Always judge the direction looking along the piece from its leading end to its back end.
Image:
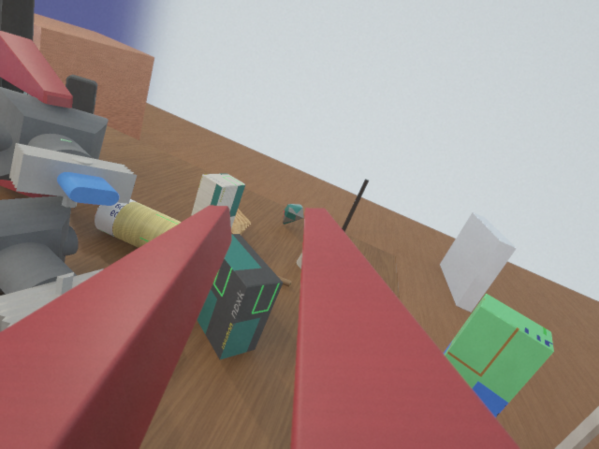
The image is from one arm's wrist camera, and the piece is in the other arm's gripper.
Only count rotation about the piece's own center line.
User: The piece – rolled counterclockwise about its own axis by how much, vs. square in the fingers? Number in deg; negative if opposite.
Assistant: -7
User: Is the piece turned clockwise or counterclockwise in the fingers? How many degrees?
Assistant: 7° clockwise
